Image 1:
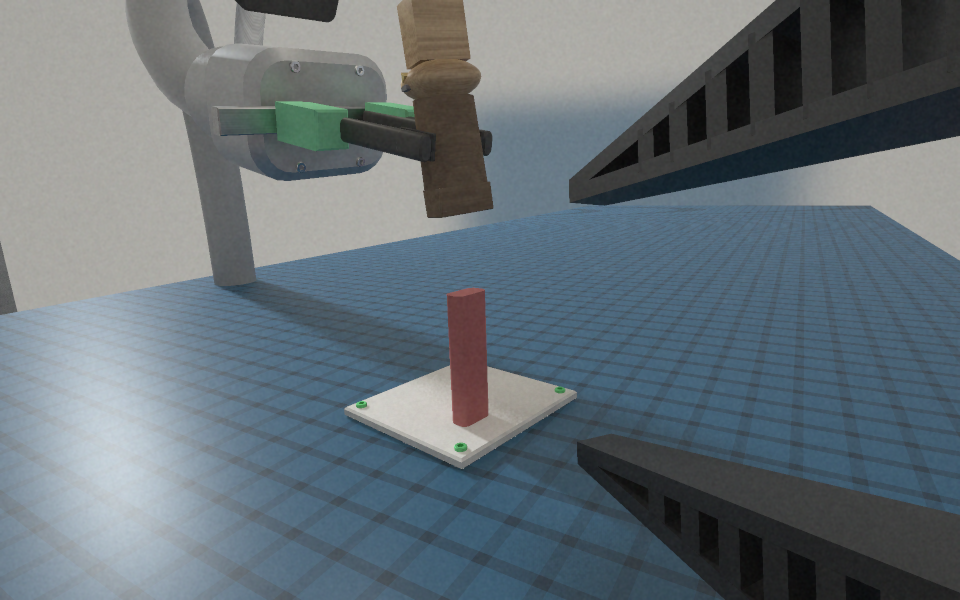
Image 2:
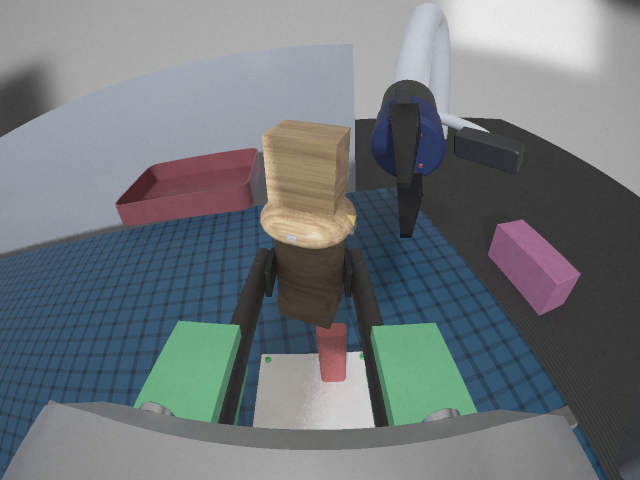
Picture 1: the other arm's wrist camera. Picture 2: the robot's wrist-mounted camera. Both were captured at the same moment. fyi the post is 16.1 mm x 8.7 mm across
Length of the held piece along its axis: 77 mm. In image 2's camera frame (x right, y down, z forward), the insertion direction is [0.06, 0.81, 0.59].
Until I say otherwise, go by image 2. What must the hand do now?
Swing the held piece's top 3.7° to the left and 4.9° further from the camera, pivoting on its leading end. Twist it 19.9° anticlockwise, as seen from its top. Move the held piece 9.2 mm to the right and 9.1 mm further from the camera. Then slide it straight on.
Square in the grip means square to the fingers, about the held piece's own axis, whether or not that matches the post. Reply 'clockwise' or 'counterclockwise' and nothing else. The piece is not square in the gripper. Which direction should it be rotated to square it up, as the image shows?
counterclockwise
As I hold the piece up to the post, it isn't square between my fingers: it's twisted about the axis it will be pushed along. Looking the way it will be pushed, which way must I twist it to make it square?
Counterclockwise
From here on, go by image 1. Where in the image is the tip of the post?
(466, 292)
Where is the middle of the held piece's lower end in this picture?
(460, 213)
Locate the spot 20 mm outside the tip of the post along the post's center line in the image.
(464, 240)
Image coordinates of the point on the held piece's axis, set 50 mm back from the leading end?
(440, 79)
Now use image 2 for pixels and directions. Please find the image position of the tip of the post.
(331, 329)
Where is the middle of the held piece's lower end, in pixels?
(309, 308)
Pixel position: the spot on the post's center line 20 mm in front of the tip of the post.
(330, 304)
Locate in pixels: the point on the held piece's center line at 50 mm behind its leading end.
(308, 212)
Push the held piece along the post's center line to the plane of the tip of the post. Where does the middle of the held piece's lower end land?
(314, 345)
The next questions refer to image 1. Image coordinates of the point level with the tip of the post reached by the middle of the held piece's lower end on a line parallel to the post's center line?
(463, 285)
